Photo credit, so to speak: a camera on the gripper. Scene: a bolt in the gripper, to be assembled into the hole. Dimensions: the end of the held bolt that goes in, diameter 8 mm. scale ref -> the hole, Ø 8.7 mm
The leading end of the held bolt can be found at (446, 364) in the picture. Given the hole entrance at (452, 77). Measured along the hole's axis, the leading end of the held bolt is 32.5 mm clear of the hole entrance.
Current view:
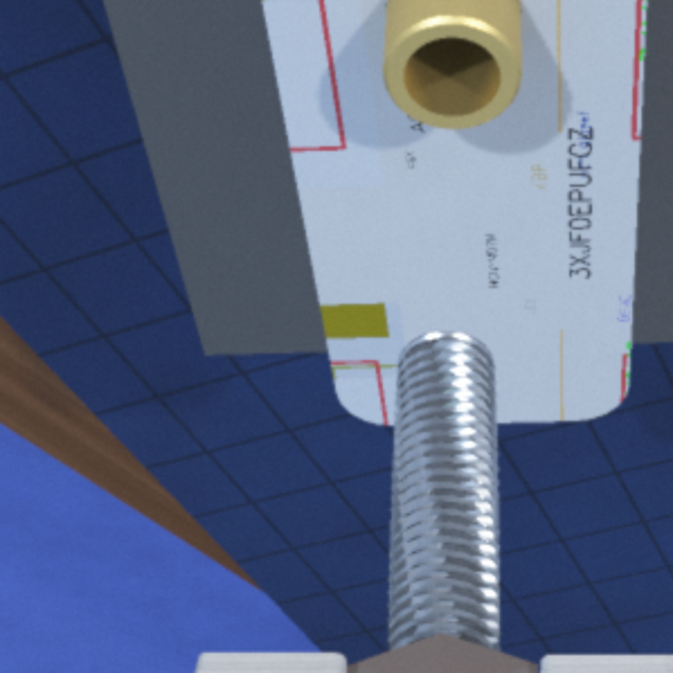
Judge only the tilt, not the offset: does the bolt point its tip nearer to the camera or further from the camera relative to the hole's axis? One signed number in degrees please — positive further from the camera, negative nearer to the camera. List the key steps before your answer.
If it were straight, the bolt would be seen about 49° from end-on
It's seen about 44° from end-on
Its tail end leans 49 - 44 = 5° nearer to the camera, so its tip points further from the camera
Final answer: +5

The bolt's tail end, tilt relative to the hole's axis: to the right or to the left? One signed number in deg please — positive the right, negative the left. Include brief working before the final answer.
Tip at (446, 364)
20 mm back along its center line: (444, 561)
If it were straight, that would be at (441, 575)
The difference has a component of 3.2 px to the right
At about 13.89 px/mm, that's 3.2 / 13.89 = 0.2 mm
Its tail end leans asin(0.2 / 20) = 1° that way, so its tip points to the left
Final answer: +1

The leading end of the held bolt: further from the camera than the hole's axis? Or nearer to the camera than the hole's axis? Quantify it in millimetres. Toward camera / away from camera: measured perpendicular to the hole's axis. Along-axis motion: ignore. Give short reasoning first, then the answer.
Tip at (446, 364), hole at (452, 77)
Gap along the axis ≈ 32.5 mm
Pushed straight in, it lands at (452, 91)
Its miss has a component of 13.8 px further from the camera
Scale that way ≈ 8.96 px/mm
Offset = 13.8 / 8.96 = 1.5 mm
Final answer: 1.5 mm further

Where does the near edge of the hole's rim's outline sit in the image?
(453, 37)

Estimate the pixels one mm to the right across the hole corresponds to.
11.1
